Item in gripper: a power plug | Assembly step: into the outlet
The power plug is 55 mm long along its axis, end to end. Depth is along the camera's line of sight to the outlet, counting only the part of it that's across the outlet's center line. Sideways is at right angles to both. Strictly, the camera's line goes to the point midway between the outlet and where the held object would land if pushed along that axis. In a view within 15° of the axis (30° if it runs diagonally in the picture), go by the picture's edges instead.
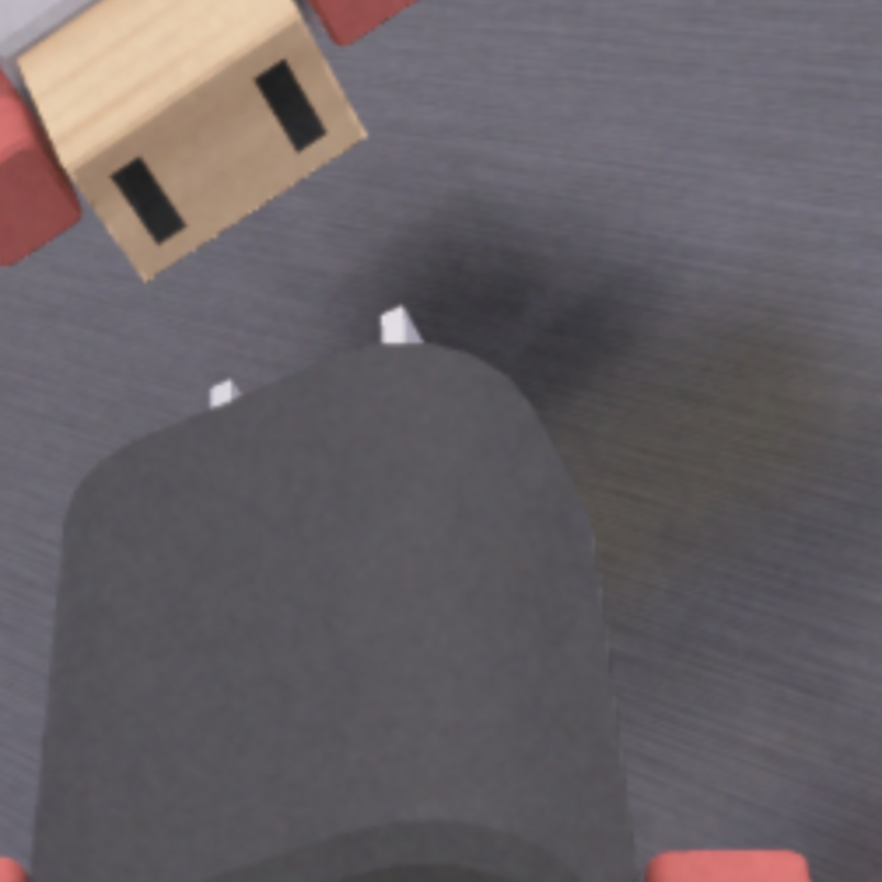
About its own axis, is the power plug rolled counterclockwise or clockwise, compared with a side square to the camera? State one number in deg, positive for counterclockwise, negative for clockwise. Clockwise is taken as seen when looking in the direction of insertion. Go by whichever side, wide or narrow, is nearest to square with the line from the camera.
26
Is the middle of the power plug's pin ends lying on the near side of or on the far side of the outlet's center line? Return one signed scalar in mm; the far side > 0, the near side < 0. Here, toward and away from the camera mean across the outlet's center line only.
0.1
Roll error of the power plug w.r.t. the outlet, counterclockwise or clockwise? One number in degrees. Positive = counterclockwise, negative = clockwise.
0
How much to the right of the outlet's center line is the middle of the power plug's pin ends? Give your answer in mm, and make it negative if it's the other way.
-0.6
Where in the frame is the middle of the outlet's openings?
(219, 154)
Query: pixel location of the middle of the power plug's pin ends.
(326, 379)
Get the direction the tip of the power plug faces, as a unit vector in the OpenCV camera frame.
[0.02, -0.78, 0.63]
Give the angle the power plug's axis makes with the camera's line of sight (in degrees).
37
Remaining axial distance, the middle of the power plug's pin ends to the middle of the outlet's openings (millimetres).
28.4 mm
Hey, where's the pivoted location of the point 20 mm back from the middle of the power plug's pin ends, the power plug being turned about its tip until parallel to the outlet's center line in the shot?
(423, 568)
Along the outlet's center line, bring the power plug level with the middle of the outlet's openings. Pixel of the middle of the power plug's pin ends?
(213, 158)
